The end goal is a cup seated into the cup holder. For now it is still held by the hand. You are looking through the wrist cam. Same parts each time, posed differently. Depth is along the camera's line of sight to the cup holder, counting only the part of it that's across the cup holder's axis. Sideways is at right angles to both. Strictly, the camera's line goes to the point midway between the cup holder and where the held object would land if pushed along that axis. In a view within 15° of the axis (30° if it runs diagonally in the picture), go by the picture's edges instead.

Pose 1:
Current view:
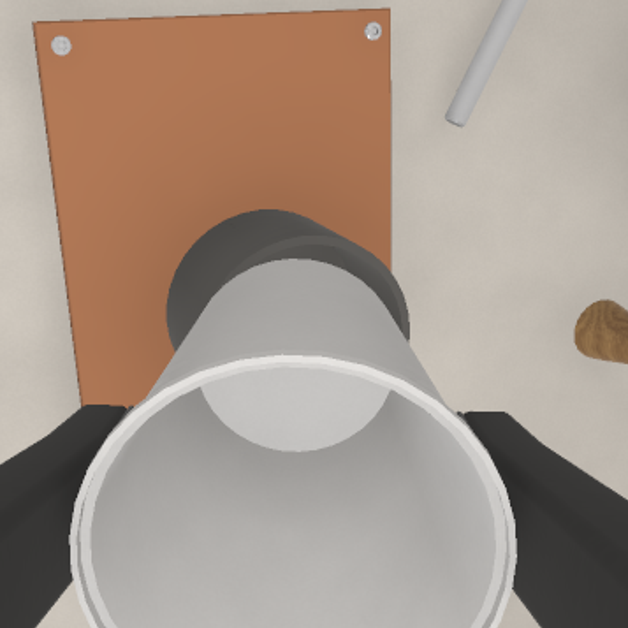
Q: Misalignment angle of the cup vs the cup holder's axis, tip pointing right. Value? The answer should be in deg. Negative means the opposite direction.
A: +19

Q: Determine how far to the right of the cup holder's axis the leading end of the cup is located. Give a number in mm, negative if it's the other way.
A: -5.7

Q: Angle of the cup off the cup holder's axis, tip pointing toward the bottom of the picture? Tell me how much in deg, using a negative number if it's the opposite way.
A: -1

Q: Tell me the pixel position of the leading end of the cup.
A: (295, 359)

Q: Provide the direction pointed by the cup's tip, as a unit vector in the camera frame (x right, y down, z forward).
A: [0.01, -0.32, 0.95]

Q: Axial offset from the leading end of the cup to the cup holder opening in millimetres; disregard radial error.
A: 8.1 mm

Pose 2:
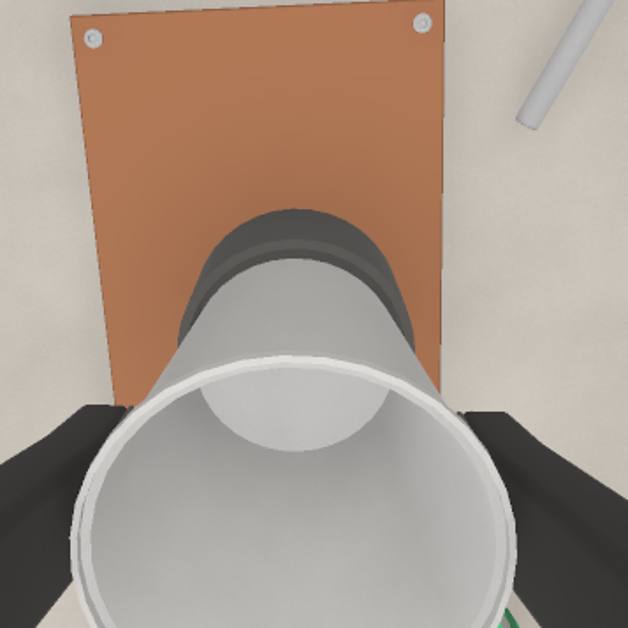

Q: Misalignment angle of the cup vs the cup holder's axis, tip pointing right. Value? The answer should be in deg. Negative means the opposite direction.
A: 0

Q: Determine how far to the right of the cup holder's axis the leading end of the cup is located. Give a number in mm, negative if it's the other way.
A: -0.2

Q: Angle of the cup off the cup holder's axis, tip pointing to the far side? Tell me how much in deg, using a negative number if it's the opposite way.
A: 0

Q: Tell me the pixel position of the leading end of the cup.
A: (294, 359)

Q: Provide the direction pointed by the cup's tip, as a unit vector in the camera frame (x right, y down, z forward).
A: [0.01, -0.32, 0.95]

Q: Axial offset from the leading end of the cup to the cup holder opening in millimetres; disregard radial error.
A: 0.3 mm

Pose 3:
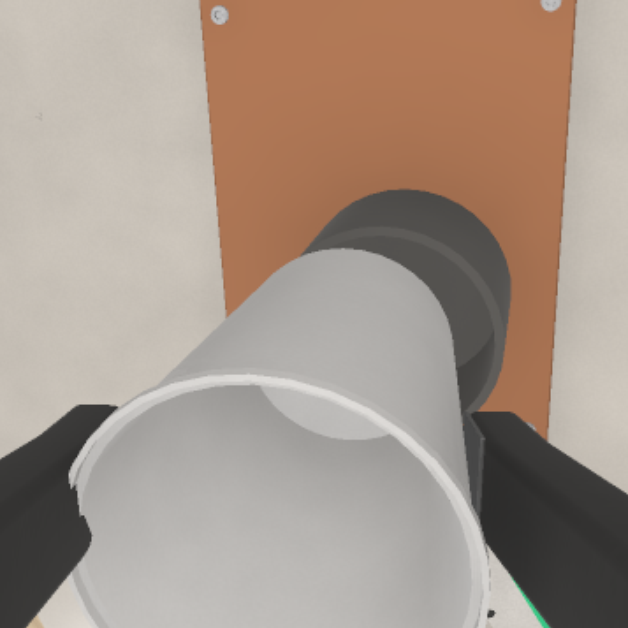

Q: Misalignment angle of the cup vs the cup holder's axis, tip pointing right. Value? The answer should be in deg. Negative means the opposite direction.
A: -3

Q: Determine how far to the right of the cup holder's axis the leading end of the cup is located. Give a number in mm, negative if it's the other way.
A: -6.8

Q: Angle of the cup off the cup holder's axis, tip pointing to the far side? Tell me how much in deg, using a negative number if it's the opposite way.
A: +1

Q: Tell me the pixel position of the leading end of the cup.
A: (346, 349)

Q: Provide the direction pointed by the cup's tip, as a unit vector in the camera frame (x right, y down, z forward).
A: [0.21, -0.38, 0.90]

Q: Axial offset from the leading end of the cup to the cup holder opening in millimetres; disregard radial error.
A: 6.2 mm

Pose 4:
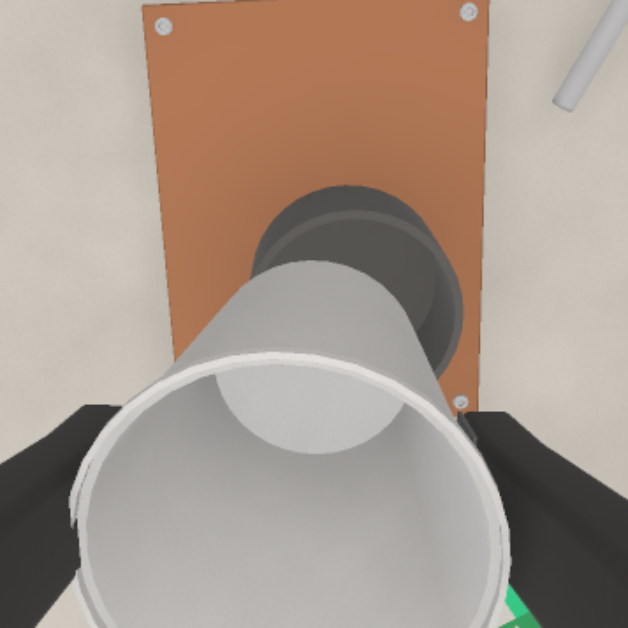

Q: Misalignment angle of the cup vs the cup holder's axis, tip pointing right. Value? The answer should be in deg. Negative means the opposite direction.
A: +4

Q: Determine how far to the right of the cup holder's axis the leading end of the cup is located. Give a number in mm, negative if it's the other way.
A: -10.6

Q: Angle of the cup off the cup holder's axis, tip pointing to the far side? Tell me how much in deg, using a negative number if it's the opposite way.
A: +1

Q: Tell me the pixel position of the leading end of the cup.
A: (313, 361)

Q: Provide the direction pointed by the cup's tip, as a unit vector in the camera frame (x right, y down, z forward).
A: [0.08, -0.31, 0.95]

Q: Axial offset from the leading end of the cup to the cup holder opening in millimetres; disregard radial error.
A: 19.8 mm

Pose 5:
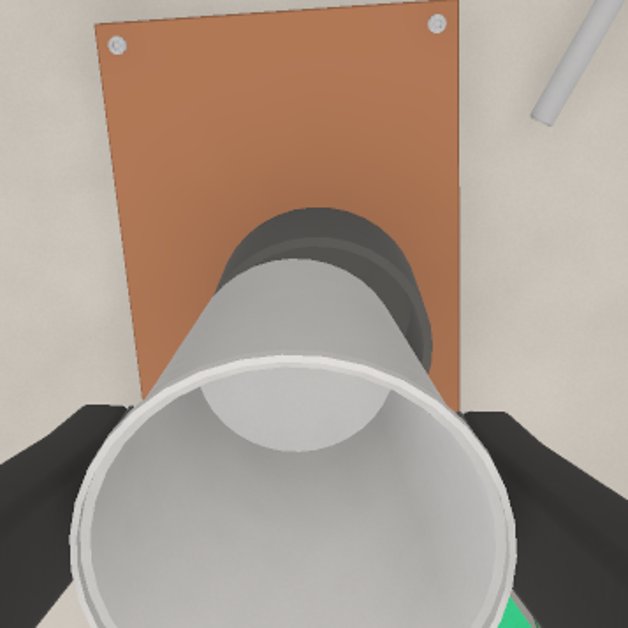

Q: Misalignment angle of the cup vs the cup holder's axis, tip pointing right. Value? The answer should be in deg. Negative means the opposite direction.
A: -1

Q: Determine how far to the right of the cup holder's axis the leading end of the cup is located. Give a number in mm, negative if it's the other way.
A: -4.7

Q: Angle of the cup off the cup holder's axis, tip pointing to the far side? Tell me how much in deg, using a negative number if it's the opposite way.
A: 0

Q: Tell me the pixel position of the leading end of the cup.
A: (295, 359)

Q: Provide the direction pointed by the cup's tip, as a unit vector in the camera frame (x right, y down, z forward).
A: [0.01, -0.32, 0.95]

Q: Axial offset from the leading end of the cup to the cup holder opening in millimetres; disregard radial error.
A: 6.3 mm

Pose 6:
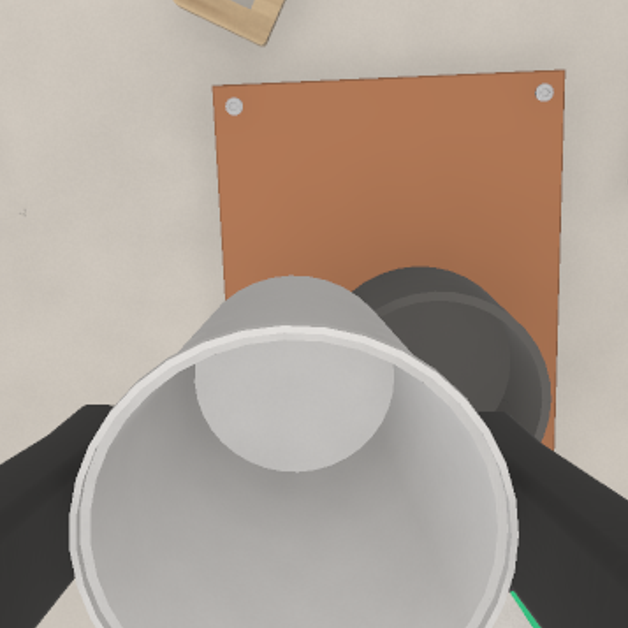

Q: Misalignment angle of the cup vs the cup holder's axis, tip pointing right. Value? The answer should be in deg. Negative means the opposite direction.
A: 0

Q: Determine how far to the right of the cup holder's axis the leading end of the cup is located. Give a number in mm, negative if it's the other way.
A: -30.6

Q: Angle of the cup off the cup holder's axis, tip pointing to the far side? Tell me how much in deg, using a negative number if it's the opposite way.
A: 0

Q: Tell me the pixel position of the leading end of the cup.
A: (294, 377)

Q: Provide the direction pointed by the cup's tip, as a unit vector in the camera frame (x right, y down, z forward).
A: [0.01, -0.23, 0.97]

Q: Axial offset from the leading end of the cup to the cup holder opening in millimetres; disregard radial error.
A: 4.1 mm

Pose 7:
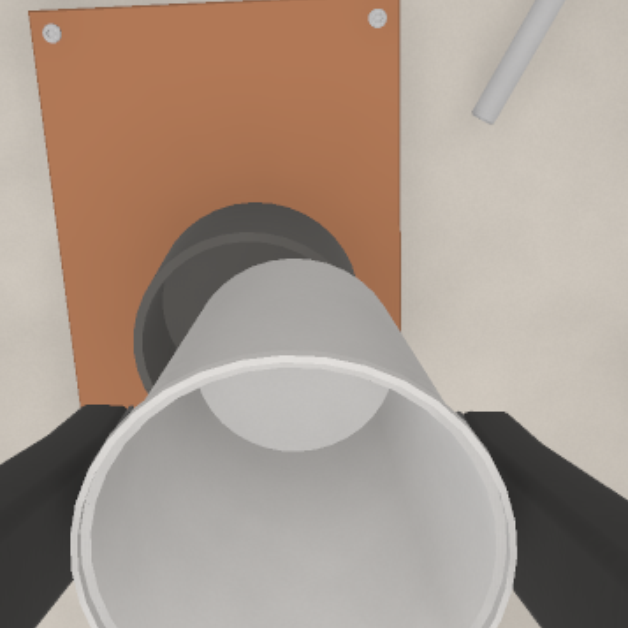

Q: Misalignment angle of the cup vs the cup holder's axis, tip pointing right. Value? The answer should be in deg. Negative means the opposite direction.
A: 0

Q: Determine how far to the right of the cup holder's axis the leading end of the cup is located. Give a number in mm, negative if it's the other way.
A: +10.3

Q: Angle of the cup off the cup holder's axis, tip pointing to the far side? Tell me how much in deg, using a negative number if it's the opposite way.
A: 0

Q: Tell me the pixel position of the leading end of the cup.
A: (294, 359)

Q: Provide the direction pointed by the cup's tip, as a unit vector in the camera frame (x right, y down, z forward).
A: [0.01, -0.32, 0.95]

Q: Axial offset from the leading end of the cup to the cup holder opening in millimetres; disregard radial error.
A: 3.0 mm

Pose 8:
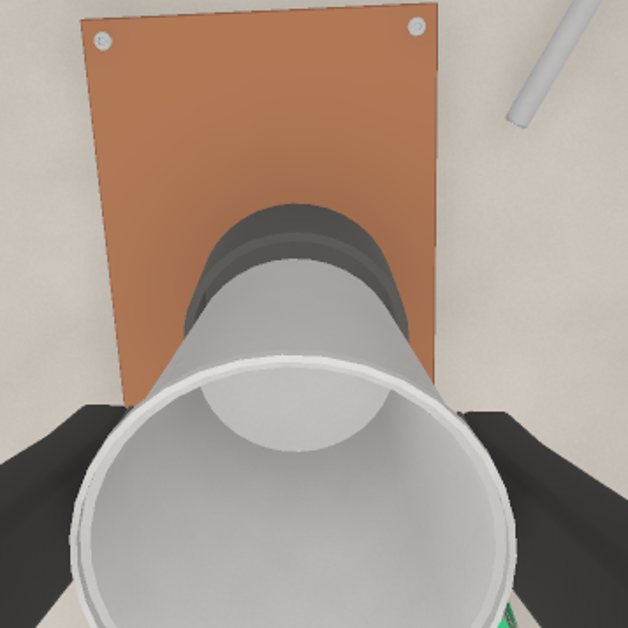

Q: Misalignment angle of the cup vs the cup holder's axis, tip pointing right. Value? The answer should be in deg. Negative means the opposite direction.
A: 0

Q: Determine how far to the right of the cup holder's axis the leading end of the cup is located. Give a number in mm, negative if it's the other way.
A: 0.0

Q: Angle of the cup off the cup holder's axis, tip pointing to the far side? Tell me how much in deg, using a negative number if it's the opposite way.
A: 0

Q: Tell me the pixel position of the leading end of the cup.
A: (295, 359)

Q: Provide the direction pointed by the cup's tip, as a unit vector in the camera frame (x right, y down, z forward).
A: [0.01, -0.32, 0.95]

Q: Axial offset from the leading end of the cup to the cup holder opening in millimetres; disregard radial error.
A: 11.3 mm
